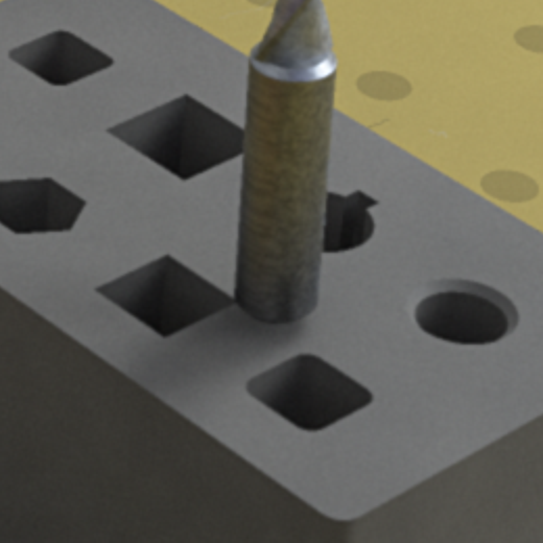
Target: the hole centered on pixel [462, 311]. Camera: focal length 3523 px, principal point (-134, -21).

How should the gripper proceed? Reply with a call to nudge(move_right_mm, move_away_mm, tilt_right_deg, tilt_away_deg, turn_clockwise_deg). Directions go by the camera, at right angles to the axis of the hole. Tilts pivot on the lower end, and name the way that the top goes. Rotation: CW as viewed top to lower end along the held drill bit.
nudge(24.9, 7.5, 2, 0, 0)
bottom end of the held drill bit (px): (275, 303)
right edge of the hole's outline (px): (509, 318)
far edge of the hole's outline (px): (464, 284)
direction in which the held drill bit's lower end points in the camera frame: [0.00, 0.86, 0.51]
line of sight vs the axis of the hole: 55 degrees
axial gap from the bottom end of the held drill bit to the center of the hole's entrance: 2.1 mm
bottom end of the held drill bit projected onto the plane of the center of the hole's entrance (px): (274, 316)
